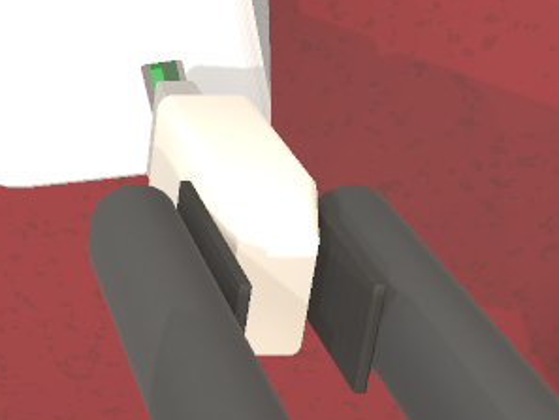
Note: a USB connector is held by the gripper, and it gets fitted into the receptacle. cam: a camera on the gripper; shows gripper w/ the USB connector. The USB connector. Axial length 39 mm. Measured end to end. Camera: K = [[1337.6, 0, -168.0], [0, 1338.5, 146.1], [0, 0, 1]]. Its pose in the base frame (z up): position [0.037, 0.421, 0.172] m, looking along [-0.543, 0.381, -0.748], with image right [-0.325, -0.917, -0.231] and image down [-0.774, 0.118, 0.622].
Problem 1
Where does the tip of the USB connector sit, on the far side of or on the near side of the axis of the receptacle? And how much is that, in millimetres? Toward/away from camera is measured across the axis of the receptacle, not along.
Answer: 0.1 mm to the near side

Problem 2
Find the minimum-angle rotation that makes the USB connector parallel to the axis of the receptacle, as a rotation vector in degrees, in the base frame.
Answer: [-18, -10, 0]

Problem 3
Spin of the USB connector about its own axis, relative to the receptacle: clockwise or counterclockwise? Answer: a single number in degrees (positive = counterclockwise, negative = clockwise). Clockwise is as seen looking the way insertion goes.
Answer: -18

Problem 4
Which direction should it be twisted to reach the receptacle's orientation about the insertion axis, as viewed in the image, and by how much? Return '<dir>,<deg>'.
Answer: counterclockwise,18

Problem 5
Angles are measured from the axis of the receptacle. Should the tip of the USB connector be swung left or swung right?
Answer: It should be swung right.

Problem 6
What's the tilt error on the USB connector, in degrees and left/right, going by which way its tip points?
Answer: 15° left

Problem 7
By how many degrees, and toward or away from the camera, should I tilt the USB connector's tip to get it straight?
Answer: 15 degrees, toward the camera.

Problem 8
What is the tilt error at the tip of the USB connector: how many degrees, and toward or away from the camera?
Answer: 15° away from the camera

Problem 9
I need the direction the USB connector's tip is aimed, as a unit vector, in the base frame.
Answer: [-0.18, 0.31, -0.93]

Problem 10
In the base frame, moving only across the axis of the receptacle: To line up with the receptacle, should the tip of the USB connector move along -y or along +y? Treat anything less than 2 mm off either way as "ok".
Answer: ok
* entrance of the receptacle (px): [170, 103]
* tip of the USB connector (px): [169, 127]
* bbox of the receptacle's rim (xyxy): [139, 59, 200, 145]
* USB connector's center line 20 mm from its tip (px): [215, 203]
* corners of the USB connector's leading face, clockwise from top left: [155, 80], [194, 80], [182, 173], [145, 173]
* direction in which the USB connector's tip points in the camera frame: [-0.01, -0.41, 0.91]
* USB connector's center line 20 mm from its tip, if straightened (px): [161, 242]
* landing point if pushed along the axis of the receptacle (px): [171, 103]
